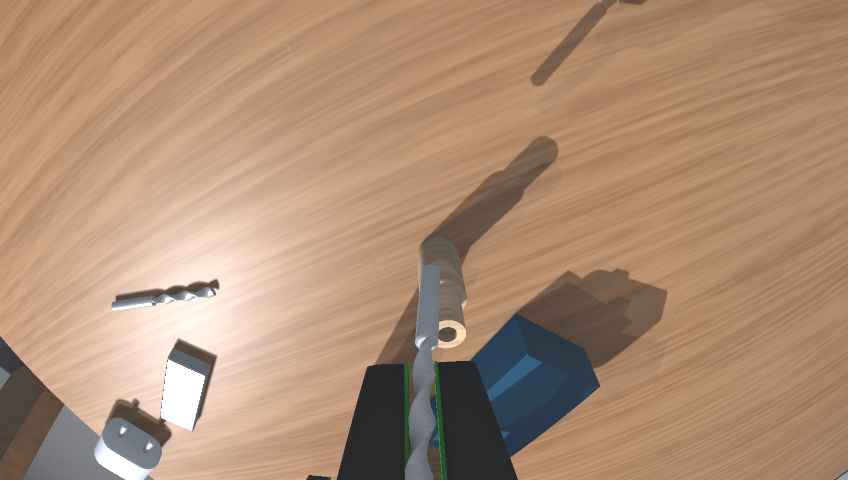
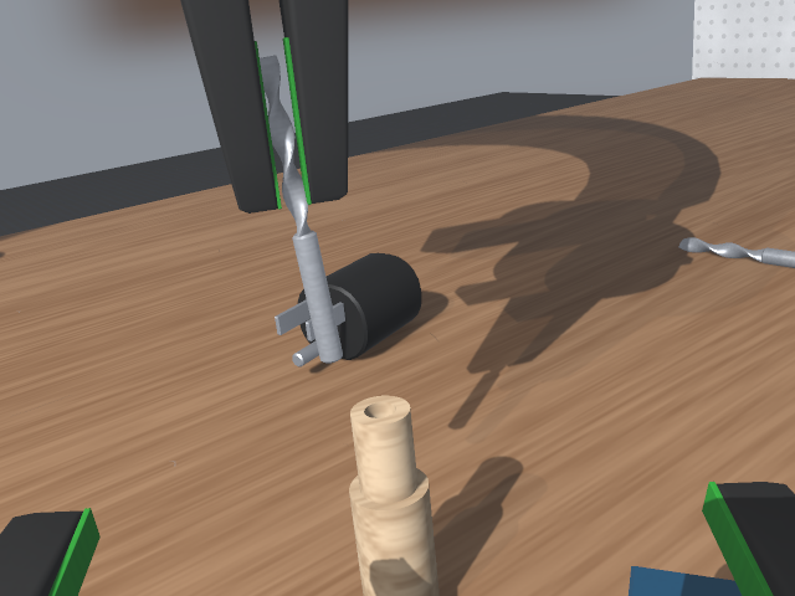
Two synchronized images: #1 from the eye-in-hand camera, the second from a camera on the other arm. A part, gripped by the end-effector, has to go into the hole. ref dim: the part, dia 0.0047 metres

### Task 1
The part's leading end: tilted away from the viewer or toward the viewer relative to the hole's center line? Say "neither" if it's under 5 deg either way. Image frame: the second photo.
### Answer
neither

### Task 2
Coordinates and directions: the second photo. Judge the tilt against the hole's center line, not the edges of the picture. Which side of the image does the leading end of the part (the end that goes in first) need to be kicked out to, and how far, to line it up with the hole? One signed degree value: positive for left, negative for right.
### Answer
4.6°

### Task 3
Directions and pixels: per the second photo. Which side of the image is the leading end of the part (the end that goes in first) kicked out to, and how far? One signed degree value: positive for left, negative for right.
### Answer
-4.6°

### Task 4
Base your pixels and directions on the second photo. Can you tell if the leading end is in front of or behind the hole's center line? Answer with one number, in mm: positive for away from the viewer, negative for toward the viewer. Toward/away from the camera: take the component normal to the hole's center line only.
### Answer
22

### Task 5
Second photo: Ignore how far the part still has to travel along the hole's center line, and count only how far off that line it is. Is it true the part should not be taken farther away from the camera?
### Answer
Yes
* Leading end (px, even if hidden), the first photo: [430, 271]
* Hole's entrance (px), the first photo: [447, 334]
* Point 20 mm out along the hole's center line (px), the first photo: [453, 388]
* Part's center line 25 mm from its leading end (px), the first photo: [426, 338]
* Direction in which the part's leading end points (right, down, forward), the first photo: [0.05, -0.49, 0.87]
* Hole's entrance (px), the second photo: [380, 410]
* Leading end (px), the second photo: [332, 359]
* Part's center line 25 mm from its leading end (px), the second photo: [305, 241]
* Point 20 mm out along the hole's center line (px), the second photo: [368, 305]
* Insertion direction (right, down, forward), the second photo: [0.09, 0.94, 0.34]
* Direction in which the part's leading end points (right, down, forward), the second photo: [0.17, 0.93, 0.33]
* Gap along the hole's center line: 1 mm
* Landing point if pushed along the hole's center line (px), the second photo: [332, 364]
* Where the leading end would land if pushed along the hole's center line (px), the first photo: [430, 268]

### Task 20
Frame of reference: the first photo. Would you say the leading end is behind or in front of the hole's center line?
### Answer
In front

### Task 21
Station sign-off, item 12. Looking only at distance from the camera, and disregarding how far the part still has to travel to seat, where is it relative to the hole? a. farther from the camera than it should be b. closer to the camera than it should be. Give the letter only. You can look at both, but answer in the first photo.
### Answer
b
